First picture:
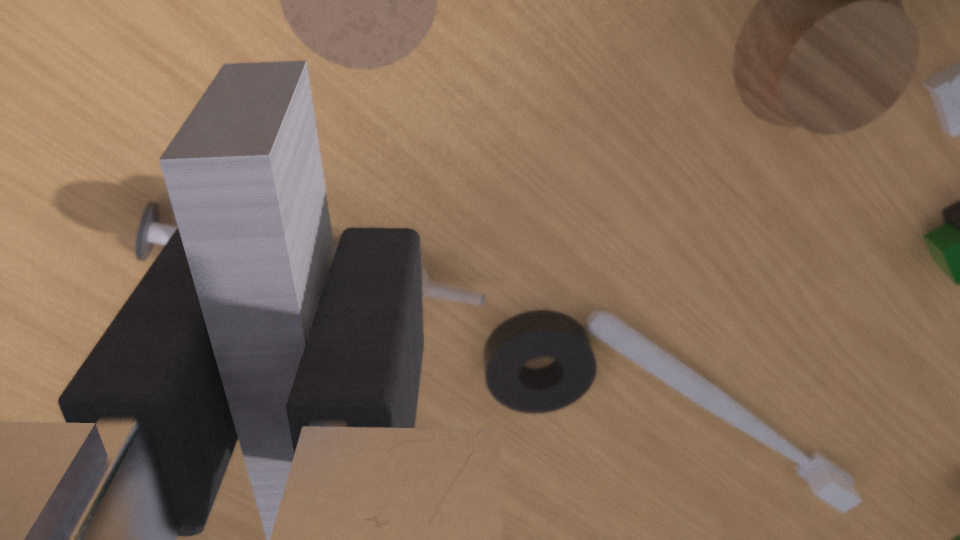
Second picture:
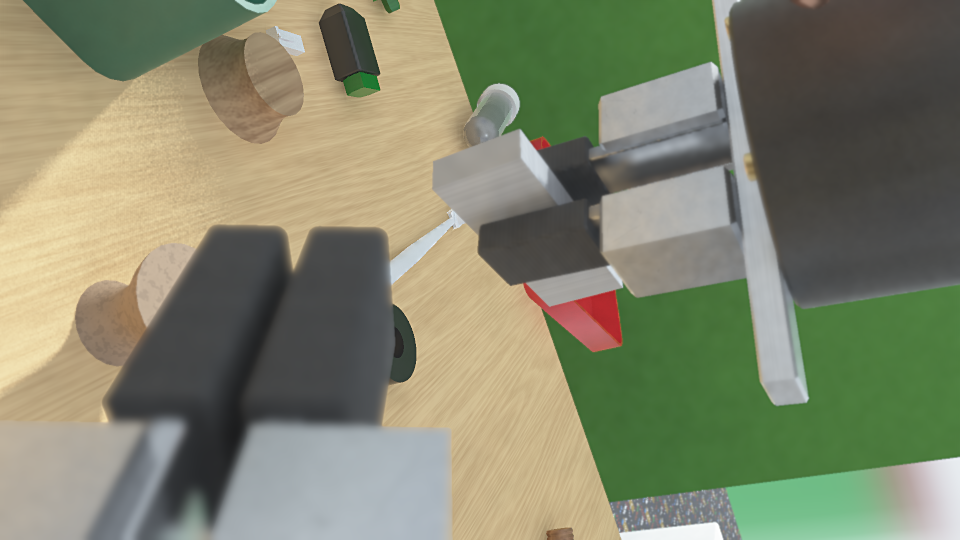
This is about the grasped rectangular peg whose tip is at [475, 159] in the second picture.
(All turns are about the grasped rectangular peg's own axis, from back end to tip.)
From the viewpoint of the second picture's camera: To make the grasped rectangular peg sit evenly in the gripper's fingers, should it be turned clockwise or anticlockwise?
Clockwise
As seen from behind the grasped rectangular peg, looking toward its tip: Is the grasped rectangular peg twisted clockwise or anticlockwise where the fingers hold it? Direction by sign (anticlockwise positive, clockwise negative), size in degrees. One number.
-4.5
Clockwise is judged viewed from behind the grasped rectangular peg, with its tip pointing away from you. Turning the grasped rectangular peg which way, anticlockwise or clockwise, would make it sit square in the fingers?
Anticlockwise
